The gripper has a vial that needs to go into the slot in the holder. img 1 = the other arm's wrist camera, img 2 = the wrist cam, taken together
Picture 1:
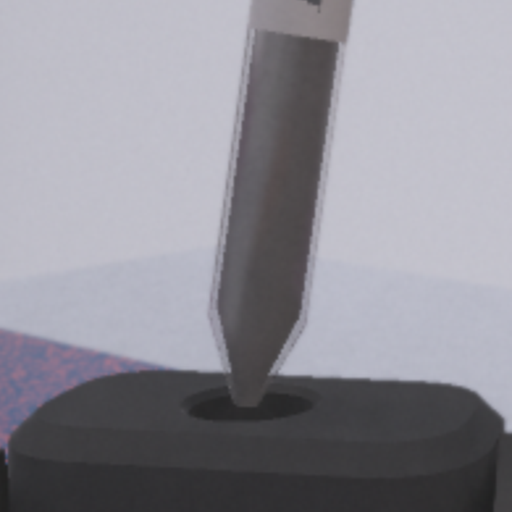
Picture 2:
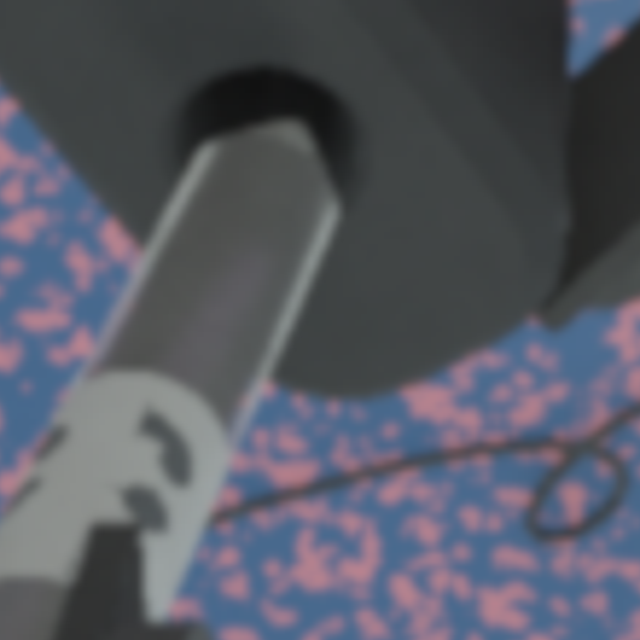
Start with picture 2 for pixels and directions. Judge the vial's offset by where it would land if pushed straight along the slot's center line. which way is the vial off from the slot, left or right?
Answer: right
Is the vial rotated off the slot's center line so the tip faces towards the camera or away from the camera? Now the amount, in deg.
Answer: Away, 3.1°
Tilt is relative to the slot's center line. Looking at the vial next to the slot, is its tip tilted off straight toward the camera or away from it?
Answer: Its tip is tilted off away from the camera.
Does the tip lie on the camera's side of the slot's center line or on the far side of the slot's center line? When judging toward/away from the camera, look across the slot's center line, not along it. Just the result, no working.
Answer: Camera's side
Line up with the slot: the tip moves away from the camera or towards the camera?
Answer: Away
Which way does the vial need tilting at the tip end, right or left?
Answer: Left
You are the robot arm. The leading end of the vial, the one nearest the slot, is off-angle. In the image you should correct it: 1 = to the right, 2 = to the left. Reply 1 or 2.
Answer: 2
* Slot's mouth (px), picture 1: (251, 401)
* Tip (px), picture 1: (245, 404)
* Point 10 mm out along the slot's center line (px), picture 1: (250, 289)
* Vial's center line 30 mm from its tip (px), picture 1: (293, 61)
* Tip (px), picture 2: (290, 137)
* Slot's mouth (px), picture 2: (266, 151)
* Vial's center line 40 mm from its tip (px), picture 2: (94, 543)
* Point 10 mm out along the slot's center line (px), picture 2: (246, 249)
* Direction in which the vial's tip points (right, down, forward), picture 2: [0.11, -0.40, 0.91]
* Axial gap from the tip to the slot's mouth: 0.3 mm
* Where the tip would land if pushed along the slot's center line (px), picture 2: (290, 135)
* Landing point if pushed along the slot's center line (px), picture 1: (245, 407)
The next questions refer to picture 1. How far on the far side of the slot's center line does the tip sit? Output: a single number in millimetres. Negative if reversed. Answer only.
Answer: -1.8
